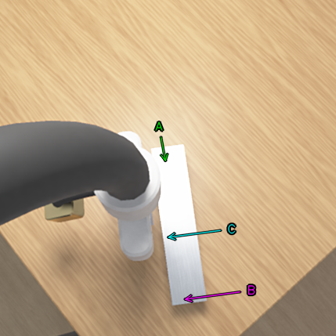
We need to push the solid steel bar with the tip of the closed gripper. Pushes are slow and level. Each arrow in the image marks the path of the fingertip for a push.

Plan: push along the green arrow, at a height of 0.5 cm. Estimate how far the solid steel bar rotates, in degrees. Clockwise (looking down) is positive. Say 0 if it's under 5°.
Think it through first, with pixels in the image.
The push goes from [161, 137] to [165, 160].
In the image, it goes mostly down.
The center of mass is at [177, 223].
The push's line passes through the center of mass.
Pushing down, through the center of mass, slides it with almost no turn.
Answer: 0
